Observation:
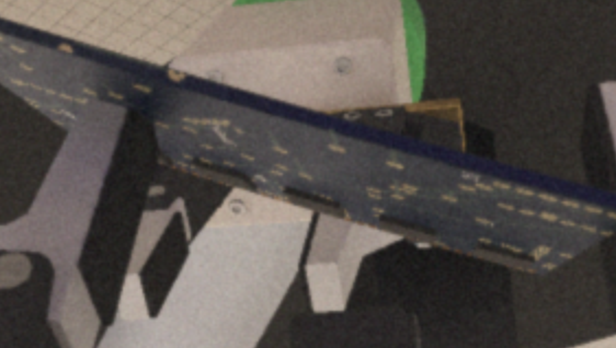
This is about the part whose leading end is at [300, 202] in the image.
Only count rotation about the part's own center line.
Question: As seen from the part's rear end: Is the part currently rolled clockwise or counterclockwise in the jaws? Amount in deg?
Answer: Clockwise, 17 degrees

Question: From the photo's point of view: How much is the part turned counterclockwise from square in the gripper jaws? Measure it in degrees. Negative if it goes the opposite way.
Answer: -17

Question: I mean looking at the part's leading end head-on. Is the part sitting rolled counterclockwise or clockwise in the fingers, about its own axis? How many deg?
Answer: Counterclockwise, 17 degrees
